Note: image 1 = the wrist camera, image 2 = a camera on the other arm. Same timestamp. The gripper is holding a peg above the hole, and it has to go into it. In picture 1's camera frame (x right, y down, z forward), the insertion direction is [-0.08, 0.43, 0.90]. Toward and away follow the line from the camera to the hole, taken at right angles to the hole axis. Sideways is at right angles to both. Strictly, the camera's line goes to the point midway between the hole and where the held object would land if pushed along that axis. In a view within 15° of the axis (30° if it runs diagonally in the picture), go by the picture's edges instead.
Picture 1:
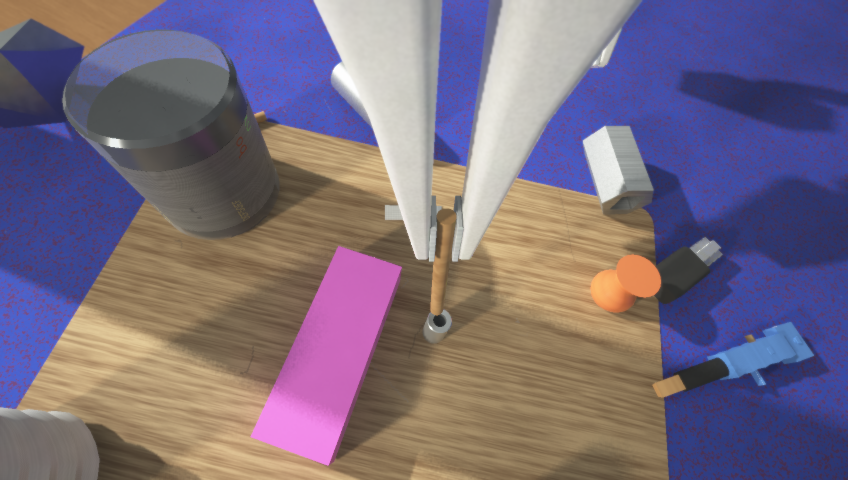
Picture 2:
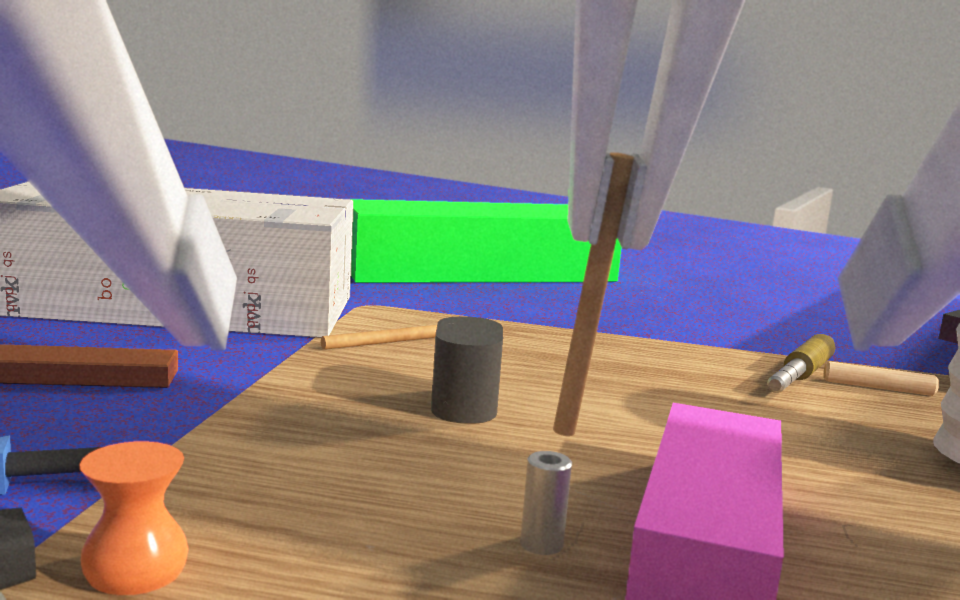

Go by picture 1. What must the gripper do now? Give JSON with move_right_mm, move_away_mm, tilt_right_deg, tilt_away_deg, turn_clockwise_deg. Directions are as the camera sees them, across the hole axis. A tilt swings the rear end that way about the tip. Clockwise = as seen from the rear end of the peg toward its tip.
{"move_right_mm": 3.1, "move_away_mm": -1.1, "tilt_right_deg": 7, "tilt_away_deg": -3, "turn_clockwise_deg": 0}
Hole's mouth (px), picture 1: [439, 320]
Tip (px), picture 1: [436, 309]
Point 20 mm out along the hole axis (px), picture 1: [447, 306]
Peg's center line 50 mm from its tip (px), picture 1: [443, 245]
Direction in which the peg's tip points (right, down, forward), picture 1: [0.00, 0.52, 0.85]
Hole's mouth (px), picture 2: [549, 459]
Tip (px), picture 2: [563, 430]
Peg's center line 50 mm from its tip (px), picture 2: [607, 223]
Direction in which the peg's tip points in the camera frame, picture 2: [-0.15, 0.93, 0.34]
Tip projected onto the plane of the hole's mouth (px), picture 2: [560, 464]
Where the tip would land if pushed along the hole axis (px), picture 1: [434, 314]
